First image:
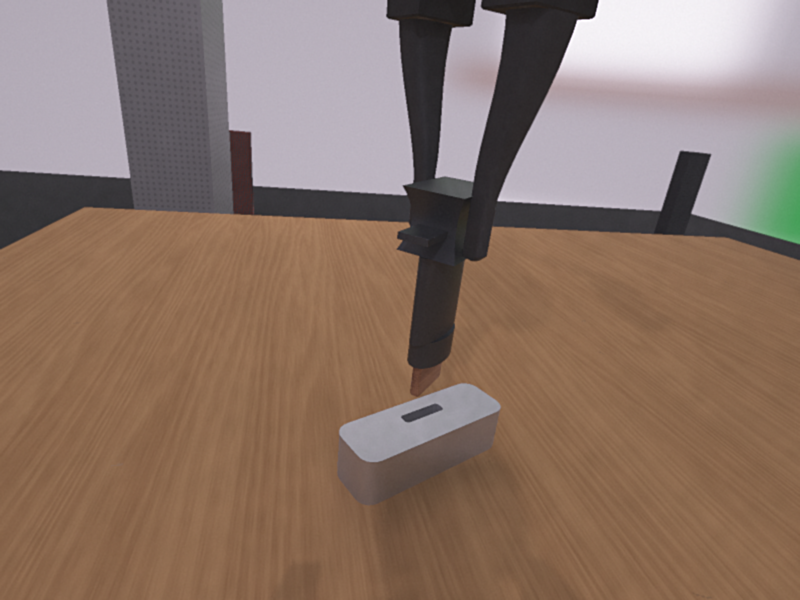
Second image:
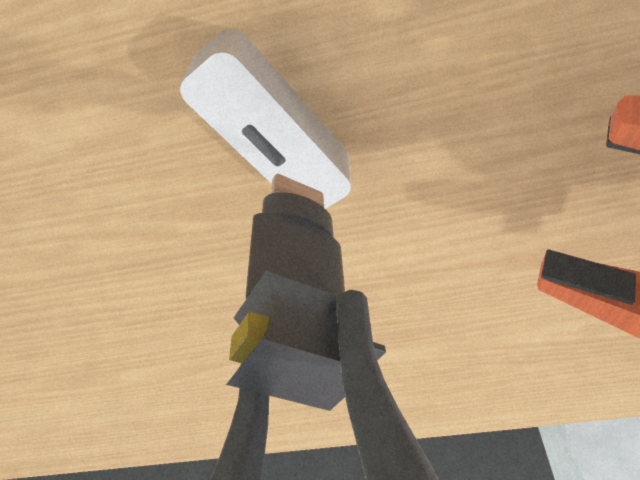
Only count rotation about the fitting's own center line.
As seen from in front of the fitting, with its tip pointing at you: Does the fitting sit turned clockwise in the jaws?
Yes
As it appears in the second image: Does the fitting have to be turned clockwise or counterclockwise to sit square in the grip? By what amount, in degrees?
26° clockwise
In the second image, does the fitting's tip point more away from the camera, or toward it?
Away
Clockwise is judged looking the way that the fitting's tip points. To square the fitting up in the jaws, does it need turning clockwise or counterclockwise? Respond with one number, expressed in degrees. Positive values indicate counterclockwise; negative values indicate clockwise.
-26
